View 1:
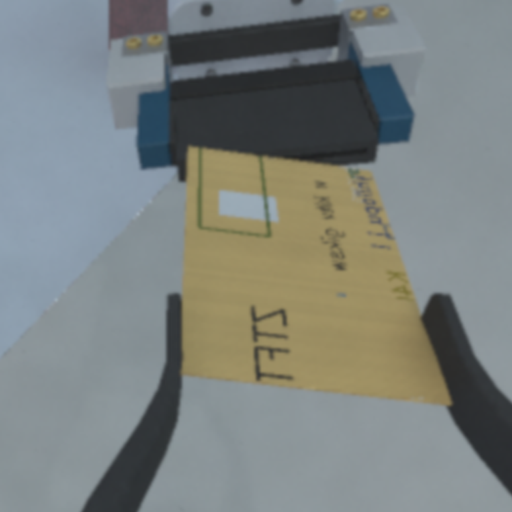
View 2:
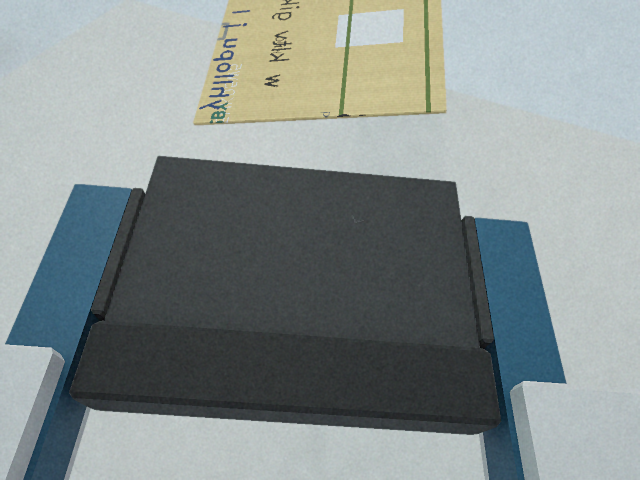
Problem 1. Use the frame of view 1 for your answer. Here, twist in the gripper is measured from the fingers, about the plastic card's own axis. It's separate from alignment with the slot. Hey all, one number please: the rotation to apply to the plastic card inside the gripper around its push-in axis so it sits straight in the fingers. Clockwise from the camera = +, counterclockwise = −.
-7°
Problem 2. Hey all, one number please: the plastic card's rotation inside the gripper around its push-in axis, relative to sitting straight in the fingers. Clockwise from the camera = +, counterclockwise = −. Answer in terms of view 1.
7°
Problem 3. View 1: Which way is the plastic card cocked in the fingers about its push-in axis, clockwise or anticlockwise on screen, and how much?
clockwise, 7°
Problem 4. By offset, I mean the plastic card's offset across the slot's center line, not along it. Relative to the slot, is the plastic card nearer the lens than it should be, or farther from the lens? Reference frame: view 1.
Nearer
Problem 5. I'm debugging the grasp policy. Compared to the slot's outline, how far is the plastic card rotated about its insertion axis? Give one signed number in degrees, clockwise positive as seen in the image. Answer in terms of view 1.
14°
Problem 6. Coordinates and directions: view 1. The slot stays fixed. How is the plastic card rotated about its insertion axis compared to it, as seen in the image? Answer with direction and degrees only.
clockwise 14 degrees
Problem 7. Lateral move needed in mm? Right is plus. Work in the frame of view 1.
-1 mm
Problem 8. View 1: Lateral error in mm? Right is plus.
1 mm
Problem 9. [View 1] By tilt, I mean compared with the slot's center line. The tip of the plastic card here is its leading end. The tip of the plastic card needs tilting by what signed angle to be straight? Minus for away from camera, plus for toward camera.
+5°
